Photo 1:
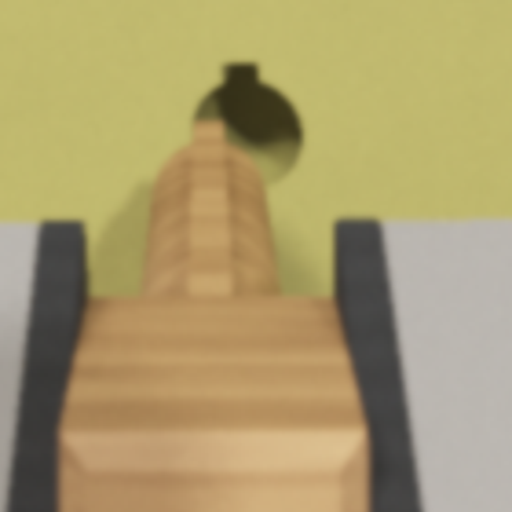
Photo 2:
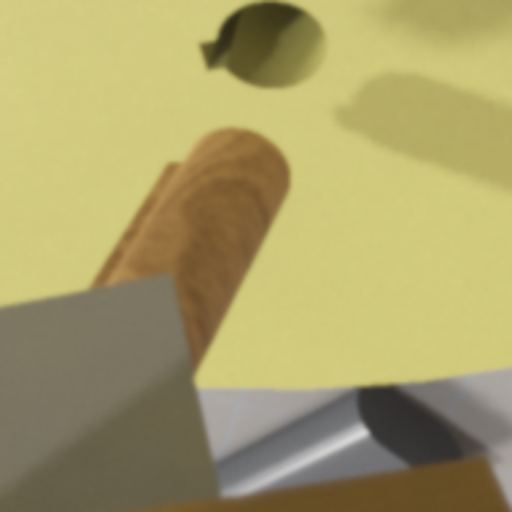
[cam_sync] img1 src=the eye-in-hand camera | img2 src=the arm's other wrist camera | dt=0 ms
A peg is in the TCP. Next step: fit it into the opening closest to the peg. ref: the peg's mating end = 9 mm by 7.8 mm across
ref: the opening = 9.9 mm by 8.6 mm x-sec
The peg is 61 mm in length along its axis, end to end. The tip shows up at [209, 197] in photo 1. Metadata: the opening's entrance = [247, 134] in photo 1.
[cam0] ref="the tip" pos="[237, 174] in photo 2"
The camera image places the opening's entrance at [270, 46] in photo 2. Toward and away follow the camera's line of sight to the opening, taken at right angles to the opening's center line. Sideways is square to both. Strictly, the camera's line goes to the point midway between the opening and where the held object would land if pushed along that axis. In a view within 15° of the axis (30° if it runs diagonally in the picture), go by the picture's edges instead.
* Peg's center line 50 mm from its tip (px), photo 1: [213, 475]
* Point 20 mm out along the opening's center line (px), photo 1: [196, 219]
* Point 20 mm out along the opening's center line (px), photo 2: [226, 217]
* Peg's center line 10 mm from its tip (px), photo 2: [195, 248]
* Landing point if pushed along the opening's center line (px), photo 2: [270, 46]
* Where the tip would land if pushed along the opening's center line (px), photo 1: [246, 133]

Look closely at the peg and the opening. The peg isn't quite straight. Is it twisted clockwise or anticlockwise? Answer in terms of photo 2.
clockwise

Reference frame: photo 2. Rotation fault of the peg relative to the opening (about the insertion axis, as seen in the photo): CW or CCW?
CW

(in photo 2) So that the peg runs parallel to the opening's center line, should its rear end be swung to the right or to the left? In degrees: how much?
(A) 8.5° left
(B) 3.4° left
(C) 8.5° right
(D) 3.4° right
C

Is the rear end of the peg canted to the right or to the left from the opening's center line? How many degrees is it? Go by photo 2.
Left, 8.5°

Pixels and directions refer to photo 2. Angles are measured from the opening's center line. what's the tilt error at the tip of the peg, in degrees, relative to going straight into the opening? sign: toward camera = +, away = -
-8.7°

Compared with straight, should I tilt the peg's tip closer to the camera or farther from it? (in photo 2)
Closer to the camera.

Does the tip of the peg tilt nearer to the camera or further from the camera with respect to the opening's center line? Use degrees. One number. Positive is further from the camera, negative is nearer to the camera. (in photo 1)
10.1
